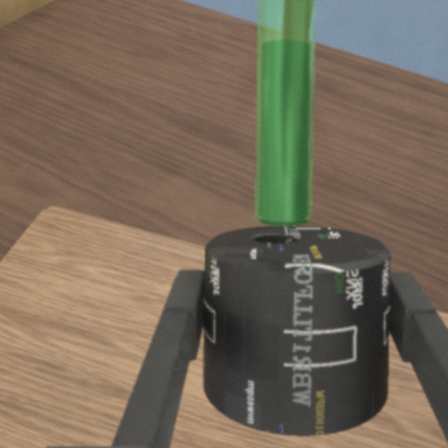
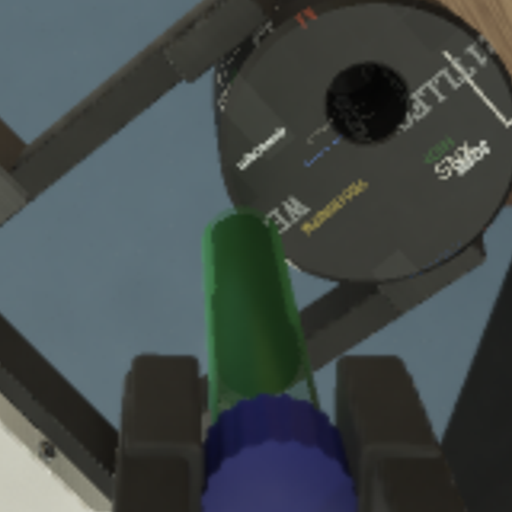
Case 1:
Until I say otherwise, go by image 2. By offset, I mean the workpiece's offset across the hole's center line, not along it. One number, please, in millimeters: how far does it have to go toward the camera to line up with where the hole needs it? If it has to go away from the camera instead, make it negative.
+14.3 mm
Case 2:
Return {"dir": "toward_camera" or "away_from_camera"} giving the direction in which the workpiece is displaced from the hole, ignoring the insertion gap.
{"dir": "away_from_camera"}
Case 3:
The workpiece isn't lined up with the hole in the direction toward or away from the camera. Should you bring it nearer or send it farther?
Nearer
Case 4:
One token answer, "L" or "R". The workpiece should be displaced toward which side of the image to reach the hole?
R
